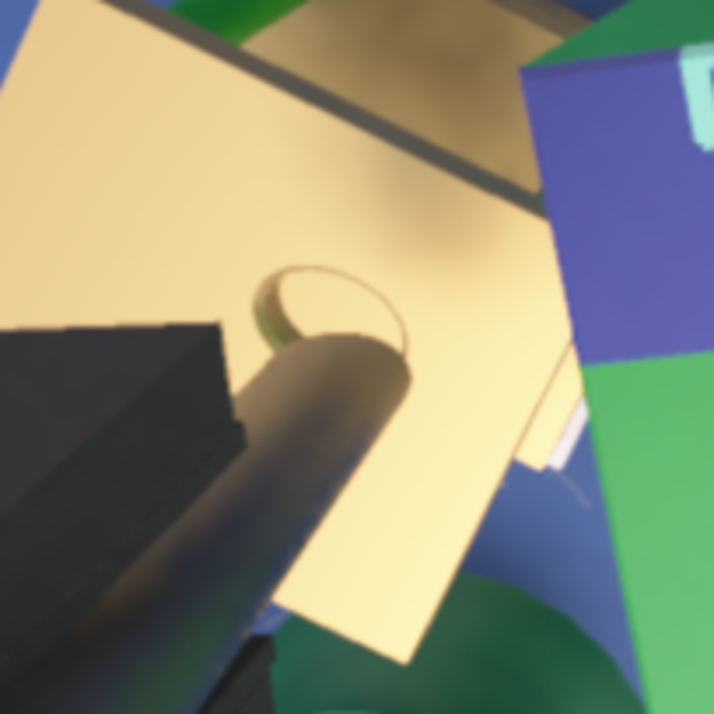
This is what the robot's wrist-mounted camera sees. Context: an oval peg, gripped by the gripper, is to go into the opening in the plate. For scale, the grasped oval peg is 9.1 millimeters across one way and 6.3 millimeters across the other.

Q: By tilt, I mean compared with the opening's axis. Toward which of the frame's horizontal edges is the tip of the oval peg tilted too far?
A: Toward the bottom edge

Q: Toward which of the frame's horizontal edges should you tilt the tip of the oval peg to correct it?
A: Toward the top edge

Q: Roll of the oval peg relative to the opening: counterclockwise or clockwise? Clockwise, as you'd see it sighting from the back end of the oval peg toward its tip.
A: Counterclockwise

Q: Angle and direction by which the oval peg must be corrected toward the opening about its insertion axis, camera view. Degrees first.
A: 30° clockwise

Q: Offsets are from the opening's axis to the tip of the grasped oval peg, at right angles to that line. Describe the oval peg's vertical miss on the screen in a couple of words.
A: Too far up

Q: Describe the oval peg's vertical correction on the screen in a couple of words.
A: Move it down

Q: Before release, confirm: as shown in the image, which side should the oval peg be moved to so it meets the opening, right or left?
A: Left

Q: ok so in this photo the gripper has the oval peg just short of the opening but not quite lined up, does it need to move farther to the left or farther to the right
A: farther to the left

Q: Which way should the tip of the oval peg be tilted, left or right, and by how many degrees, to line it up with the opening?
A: Right, 11 degrees

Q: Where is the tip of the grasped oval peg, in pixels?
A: (334, 382)

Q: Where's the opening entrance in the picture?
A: (330, 327)

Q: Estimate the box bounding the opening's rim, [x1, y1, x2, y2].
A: [260, 273, 399, 380]

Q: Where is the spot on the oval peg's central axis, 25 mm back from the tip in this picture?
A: (250, 487)

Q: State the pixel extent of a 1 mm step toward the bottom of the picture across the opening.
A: 14.4

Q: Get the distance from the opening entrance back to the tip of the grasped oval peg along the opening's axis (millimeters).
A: 11.6 mm

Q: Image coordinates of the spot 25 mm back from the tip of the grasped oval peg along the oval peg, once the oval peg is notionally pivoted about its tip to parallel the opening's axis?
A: (159, 566)

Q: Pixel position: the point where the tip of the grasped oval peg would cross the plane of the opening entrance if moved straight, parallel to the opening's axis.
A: (399, 315)
